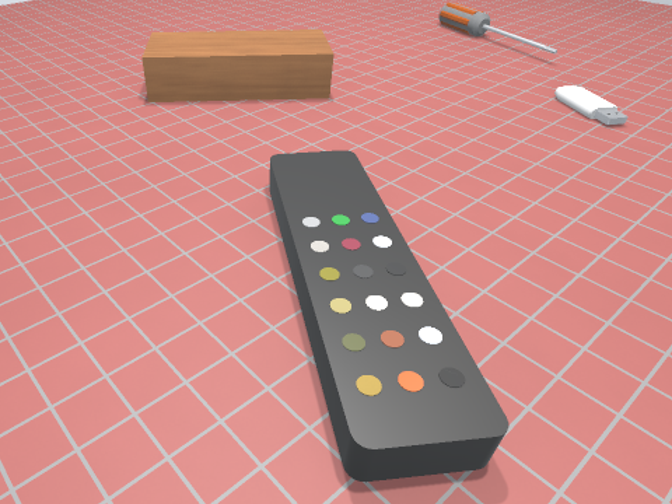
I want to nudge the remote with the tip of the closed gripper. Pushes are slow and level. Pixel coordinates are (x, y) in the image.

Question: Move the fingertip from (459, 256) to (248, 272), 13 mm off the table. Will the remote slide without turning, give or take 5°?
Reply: No
